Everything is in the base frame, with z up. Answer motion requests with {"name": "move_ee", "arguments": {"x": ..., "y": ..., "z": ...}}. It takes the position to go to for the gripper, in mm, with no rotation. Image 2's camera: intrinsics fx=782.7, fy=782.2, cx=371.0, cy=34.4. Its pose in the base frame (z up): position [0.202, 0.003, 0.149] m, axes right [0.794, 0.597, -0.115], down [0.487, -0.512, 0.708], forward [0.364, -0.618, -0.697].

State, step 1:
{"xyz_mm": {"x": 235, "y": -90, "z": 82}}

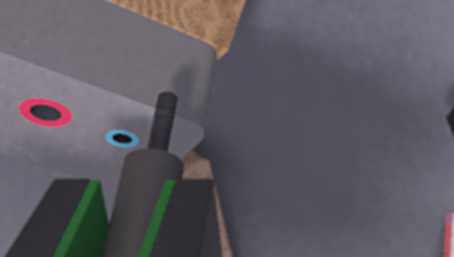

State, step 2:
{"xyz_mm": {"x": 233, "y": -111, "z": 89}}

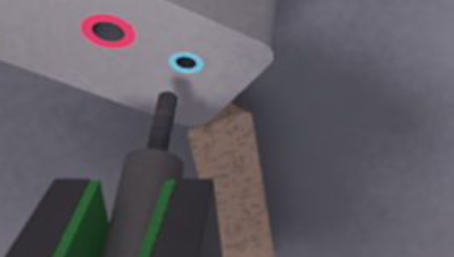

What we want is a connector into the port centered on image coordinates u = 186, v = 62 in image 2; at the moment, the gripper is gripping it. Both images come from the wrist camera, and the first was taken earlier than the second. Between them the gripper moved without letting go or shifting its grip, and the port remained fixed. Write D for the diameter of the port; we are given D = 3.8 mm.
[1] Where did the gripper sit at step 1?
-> {"x": 235, "y": -90, "z": 82}

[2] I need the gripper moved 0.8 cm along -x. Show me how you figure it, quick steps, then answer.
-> Now at {"x": 233, "y": -111, "z": 89}
Move by {"x": -8, "y": 0, "z": 0}
x: 233 - 8 = 225
y: -111 + 0 = -111
z: 89 + 0 = 89
Answer: {"name": "move_ee", "arguments": {"x": 225, "y": -111, "z": 89}}
